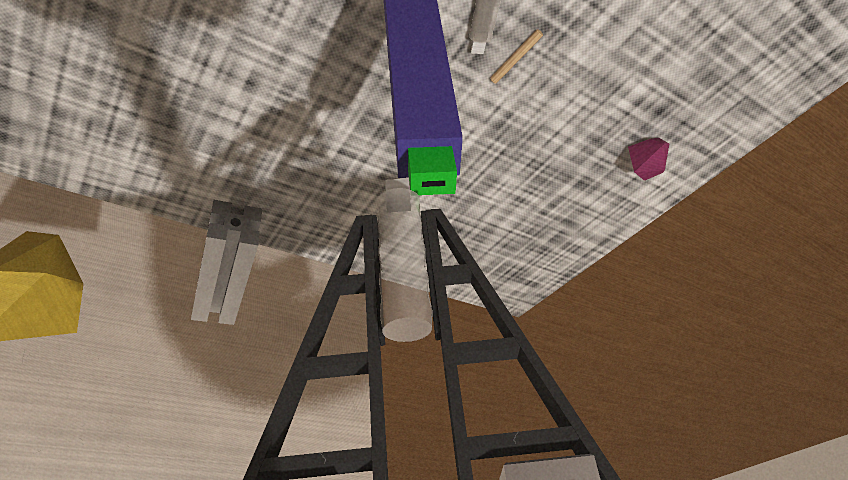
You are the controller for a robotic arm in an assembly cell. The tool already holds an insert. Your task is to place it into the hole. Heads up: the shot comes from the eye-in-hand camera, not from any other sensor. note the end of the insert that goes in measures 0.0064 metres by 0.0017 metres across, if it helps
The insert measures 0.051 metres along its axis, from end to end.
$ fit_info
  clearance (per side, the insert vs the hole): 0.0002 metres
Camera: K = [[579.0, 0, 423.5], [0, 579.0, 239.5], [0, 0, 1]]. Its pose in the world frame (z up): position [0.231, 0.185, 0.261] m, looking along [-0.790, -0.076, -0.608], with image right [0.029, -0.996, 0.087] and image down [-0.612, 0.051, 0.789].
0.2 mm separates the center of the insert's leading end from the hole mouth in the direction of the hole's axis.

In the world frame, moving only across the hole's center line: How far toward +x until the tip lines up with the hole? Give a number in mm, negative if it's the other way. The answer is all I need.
-2
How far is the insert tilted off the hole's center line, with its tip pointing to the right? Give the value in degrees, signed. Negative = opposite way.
1
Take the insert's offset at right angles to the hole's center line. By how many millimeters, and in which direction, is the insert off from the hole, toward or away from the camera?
3 mm toward the camera
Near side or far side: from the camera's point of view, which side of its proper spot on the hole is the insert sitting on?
Near side
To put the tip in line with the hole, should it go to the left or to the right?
right
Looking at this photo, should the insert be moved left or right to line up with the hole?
It should be moved right.
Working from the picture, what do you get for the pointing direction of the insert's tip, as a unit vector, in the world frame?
[-0.13, -0.01, -0.99]
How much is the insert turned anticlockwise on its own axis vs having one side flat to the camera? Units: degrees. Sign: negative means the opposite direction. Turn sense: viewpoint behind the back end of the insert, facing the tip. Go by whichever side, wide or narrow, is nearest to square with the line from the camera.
1
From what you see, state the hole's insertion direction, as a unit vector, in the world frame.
[-0.11, 0.00, -0.99]
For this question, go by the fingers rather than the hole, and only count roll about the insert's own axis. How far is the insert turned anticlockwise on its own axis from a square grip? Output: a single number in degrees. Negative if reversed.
0
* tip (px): (397, 181)
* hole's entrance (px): (433, 183)
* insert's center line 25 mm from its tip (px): (401, 245)
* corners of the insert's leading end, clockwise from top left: (385, 179), (408, 177), (408, 182), (385, 184)
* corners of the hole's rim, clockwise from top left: (421, 181), (445, 180), (445, 186), (421, 187)
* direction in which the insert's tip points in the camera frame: [-0.08, -0.70, 0.71]
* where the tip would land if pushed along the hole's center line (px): (397, 180)
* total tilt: 1 degree
